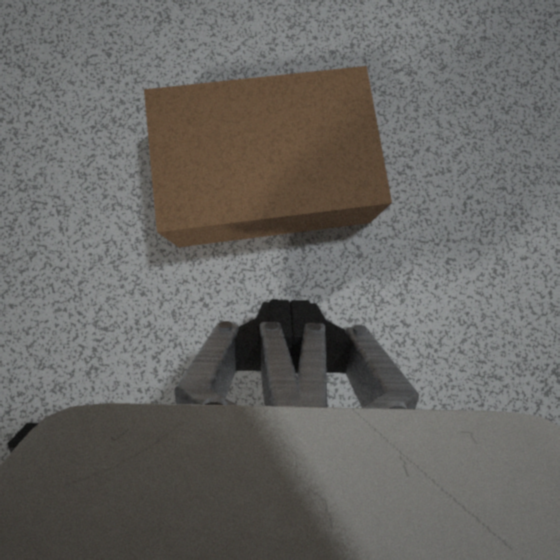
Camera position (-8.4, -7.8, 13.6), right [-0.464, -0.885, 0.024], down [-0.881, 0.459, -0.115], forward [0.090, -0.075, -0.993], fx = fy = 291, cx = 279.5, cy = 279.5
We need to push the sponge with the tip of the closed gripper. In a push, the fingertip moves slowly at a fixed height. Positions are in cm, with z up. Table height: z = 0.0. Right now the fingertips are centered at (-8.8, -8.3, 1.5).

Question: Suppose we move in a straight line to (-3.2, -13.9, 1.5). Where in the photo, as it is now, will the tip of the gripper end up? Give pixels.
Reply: (341, 145)

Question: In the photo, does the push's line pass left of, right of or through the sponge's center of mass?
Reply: Right of it

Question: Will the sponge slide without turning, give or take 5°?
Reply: No.
